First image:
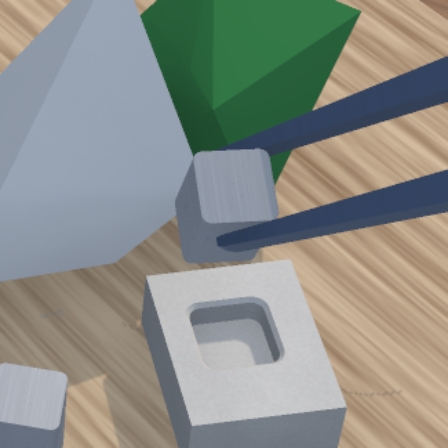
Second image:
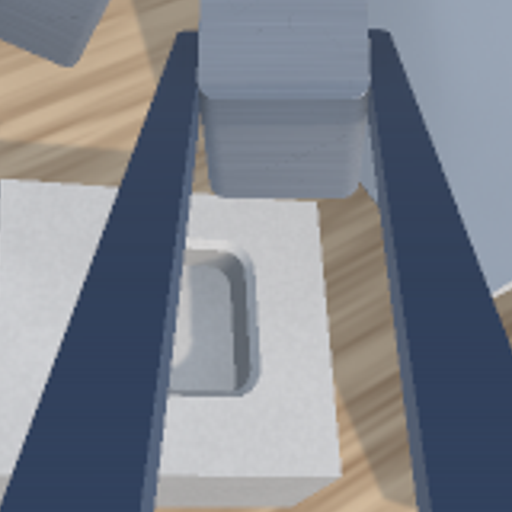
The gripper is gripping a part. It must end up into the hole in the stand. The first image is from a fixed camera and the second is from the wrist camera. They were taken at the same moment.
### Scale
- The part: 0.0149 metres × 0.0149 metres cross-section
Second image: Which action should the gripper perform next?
Tilt the part's rear end 20° right, pivoting on its leading end. Turn it 4° counterclockwise, as seen from its rear end. Shift the part 0.008 m down in the image. Then slide it straight in.
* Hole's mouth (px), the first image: (234, 332)
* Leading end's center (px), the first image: (214, 227)
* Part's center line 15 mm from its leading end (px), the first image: (228, 199)
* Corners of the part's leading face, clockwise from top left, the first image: (173, 195), (245, 191), (256, 260), (183, 264)
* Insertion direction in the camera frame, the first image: [0.04, 0.74, 0.68]
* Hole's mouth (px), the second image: (183, 314)
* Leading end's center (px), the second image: (284, 128)
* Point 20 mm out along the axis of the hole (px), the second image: (238, 254)
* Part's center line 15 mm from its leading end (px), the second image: (283, 59)
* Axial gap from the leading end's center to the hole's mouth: 0.035 m
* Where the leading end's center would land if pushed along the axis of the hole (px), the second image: (182, 250)
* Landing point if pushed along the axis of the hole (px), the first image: (199, 336)
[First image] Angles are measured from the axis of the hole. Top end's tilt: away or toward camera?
toward
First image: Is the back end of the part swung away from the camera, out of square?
No
